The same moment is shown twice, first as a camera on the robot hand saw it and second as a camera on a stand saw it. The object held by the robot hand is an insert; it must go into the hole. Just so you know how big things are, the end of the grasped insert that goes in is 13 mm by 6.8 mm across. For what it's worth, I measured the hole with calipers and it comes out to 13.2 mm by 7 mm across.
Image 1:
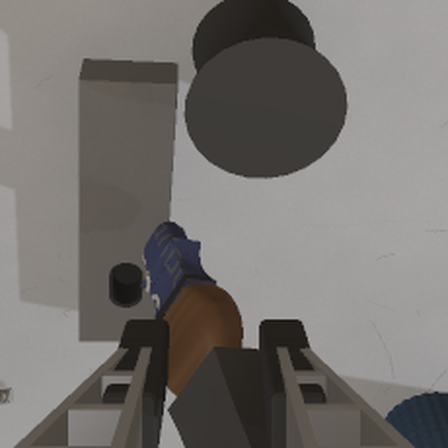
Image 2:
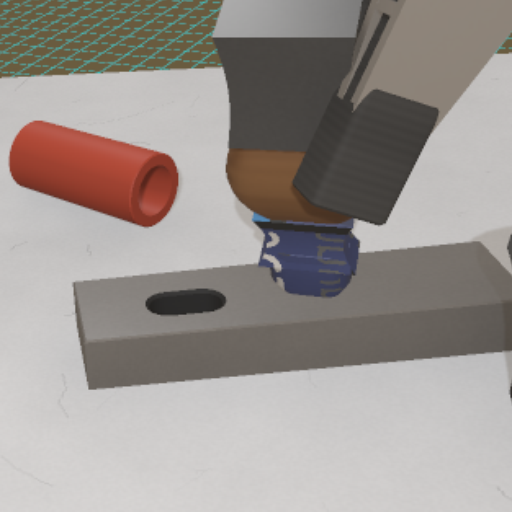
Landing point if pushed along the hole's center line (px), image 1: (161, 220)
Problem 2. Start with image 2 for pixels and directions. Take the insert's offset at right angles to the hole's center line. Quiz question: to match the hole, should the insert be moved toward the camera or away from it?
Away from it
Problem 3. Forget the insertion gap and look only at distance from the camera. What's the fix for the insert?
Move it away from the camera.
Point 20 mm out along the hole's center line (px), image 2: (180, 203)
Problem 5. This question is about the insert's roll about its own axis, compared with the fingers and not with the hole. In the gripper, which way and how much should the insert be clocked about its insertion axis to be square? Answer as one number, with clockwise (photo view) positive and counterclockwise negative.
-30°
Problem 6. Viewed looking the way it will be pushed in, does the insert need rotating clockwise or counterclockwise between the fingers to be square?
counterclockwise
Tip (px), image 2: (311, 283)
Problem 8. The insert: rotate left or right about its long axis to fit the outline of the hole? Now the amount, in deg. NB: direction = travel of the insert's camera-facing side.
24 degrees right
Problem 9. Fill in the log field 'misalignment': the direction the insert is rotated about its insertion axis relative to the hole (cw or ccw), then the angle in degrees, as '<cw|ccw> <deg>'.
cw 24
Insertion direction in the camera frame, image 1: [-0.04, -0.44, 0.90]
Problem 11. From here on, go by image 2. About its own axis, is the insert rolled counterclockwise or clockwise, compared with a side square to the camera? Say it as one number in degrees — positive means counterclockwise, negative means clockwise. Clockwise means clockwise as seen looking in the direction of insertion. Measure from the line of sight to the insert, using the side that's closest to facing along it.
-11
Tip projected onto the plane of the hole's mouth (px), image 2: (311, 313)
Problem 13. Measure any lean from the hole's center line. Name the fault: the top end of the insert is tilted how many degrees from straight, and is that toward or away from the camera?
19 degrees toward the camera
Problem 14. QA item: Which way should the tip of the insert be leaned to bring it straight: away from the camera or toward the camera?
The tip should be leaned 19° toward the camera.
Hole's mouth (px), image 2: (185, 301)
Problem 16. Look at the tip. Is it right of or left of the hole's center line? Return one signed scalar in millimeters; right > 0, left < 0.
21
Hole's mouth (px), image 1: (125, 285)
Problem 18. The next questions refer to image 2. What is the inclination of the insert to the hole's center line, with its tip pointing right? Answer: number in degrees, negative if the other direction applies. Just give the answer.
4
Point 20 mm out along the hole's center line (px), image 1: (120, 351)
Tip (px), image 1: (161, 238)
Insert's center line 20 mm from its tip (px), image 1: (187, 310)
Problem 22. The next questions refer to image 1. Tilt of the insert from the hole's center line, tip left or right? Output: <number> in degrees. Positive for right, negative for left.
-17
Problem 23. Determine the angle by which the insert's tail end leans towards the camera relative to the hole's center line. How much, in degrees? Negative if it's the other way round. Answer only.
-8
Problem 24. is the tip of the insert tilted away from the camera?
no
